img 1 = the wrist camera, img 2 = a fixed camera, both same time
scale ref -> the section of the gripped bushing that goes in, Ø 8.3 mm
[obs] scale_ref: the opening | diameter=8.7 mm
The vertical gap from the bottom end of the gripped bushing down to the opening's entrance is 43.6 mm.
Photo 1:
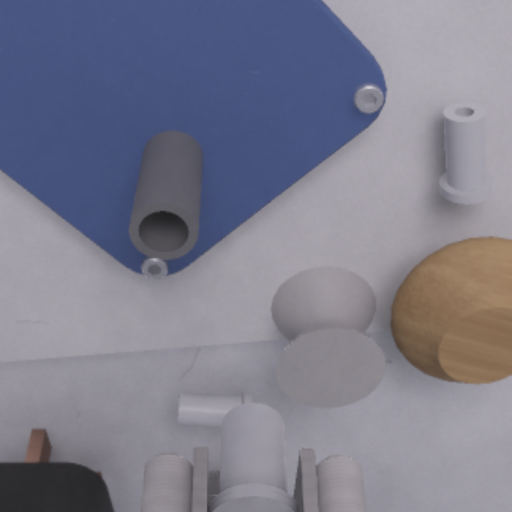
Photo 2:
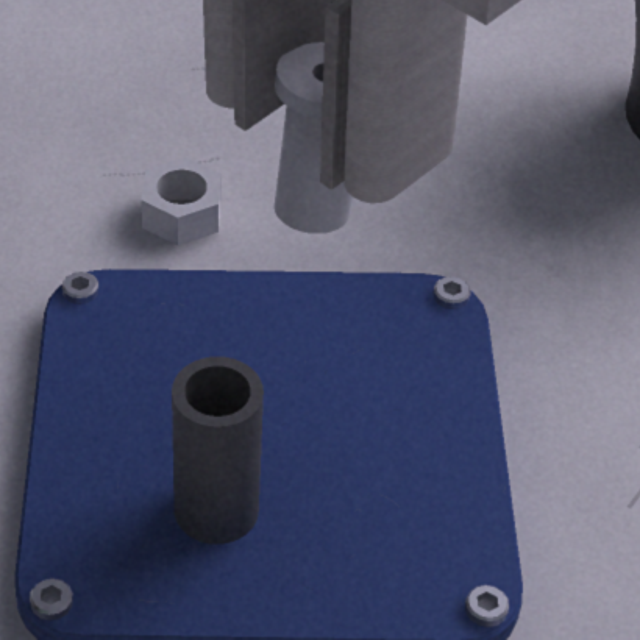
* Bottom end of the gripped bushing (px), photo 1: [252, 426]
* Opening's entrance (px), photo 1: [163, 232]
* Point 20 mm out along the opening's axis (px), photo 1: [154, 306]
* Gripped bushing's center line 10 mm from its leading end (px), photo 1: [253, 480]
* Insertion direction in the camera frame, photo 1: [0.01, -0.67, 0.74]
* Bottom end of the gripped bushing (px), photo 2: [312, 209]
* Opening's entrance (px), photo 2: [217, 390]
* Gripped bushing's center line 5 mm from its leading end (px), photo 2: [317, 172]
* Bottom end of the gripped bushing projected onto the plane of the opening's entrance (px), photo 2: [296, 457]
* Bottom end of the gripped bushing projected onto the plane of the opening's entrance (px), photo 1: [249, 236]
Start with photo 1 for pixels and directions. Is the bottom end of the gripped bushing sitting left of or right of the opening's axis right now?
Right
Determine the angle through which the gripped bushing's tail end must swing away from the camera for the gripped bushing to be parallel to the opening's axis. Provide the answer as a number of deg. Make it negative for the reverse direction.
6
